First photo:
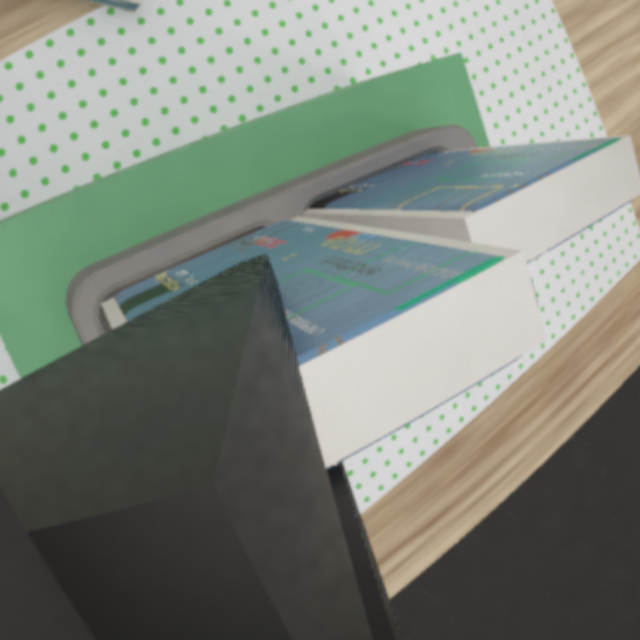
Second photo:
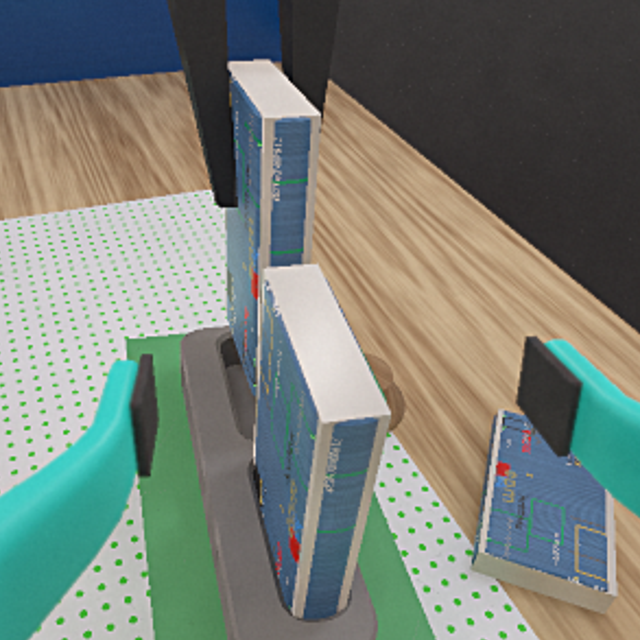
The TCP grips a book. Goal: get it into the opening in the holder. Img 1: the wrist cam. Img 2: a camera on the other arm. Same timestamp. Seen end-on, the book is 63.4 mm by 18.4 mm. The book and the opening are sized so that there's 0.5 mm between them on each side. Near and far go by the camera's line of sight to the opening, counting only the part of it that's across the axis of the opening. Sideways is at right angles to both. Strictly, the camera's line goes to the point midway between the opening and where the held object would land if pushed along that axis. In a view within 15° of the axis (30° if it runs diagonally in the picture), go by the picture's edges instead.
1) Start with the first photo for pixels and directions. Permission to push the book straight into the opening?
No. Tilt the book's tail end 3.3° up in the image and 3.1° away from the camera, pivoting on its tip. Shift the book 2.5 mm down in the image and 1.2 mm away from the camera. Then slide it straight in.
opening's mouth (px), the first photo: (198, 287)
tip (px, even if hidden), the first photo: (214, 284)
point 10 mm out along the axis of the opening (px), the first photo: (208, 290)
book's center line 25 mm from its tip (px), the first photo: (237, 298)
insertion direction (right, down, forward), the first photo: [-0.44, -0.07, 0.90]
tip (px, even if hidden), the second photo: (260, 352)
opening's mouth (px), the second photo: (252, 381)
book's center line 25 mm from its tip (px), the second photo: (262, 299)
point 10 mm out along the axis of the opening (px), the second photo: (253, 363)
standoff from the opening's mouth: 16.3 mm
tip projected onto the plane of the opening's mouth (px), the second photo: (259, 381)
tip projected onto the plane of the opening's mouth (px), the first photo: (198, 278)
